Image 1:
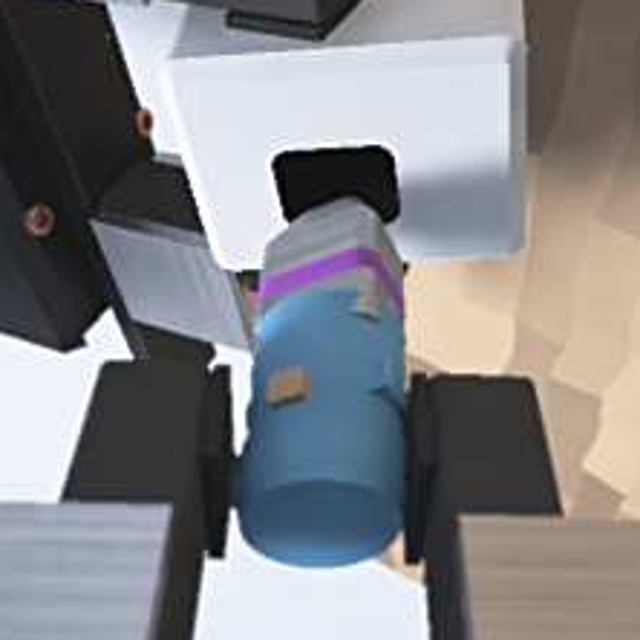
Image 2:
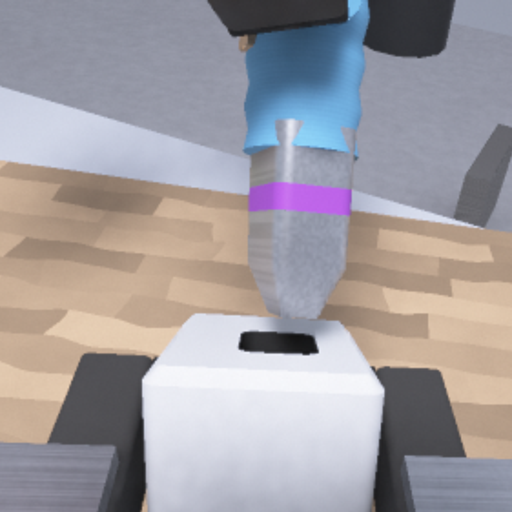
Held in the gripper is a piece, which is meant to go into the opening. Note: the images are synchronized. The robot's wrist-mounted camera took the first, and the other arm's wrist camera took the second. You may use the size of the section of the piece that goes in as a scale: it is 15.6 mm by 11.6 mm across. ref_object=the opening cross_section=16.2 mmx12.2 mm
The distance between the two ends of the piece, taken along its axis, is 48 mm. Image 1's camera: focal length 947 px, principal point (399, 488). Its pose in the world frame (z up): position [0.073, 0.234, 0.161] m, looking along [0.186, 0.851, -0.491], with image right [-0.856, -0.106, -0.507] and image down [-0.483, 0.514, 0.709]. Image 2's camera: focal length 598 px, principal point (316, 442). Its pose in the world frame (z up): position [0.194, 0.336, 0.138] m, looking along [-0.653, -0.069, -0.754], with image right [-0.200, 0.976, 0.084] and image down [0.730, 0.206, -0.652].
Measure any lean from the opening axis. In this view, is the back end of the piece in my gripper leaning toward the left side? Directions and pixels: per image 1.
No
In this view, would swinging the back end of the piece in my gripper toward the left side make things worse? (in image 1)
No
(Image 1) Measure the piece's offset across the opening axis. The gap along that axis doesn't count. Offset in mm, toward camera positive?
-2 mm
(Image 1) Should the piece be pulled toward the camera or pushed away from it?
pulled
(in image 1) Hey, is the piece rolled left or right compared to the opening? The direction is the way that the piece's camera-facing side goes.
left
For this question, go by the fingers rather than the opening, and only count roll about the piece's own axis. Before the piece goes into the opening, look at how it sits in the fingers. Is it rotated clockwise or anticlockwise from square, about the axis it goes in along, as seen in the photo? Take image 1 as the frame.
It's rotated anticlockwise from square.
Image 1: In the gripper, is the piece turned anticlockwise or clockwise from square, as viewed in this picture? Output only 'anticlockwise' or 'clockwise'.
anticlockwise
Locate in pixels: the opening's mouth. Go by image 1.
(337, 189)
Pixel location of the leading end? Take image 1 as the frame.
(336, 222)
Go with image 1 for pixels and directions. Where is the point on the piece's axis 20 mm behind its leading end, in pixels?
(330, 328)
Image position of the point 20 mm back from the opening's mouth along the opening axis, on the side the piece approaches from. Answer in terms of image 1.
(322, 290)
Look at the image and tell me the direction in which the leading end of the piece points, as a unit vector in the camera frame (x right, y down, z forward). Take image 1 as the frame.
[-0.01, -0.79, 0.61]
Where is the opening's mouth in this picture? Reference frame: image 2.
(278, 342)
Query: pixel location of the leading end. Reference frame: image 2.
(292, 314)
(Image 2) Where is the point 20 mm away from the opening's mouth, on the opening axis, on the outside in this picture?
(283, 206)
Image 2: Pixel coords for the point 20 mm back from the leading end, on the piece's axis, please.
(299, 175)
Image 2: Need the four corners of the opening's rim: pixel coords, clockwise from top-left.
(241, 330), (313, 333), (320, 355), (236, 351)
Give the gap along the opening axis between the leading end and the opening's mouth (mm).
4 mm
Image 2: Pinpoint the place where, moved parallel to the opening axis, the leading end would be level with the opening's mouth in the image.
(291, 342)
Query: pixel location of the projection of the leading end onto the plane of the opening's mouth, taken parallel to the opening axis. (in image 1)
(339, 202)
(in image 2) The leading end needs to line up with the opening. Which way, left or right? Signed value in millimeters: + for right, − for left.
-2
